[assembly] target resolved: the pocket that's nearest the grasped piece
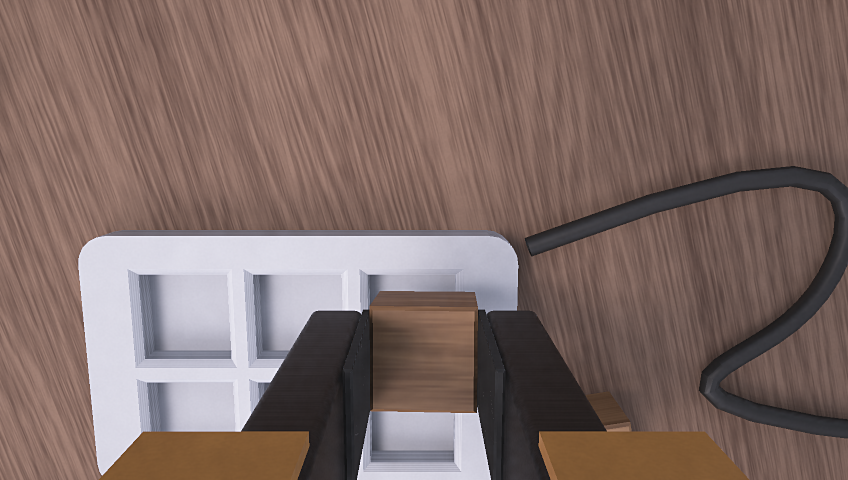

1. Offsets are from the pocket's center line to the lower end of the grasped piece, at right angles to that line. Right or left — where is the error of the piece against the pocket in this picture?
Right
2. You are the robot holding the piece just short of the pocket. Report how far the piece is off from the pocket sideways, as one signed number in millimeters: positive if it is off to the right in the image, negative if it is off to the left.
+4 mm
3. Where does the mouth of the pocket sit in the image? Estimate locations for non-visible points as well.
(411, 319)
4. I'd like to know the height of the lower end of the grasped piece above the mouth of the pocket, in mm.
16
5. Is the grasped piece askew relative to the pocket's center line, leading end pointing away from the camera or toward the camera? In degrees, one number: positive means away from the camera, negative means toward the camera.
5
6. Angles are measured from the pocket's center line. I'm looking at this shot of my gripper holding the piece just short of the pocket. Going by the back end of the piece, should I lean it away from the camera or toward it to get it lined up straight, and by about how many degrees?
Away from the camera, 5°
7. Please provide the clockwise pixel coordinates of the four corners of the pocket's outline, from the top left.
(366, 275), (456, 275), (455, 361), (368, 361)
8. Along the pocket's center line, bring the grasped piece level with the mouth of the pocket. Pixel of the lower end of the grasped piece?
(427, 319)
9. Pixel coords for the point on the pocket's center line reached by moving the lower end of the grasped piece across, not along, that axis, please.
(410, 336)
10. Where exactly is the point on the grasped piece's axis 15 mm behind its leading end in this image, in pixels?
(424, 352)
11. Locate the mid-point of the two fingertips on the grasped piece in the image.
(423, 356)
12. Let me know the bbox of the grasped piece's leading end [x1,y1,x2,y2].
[383, 293, 471, 380]
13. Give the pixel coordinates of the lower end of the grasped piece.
(427, 337)
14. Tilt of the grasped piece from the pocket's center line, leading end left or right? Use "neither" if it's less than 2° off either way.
right
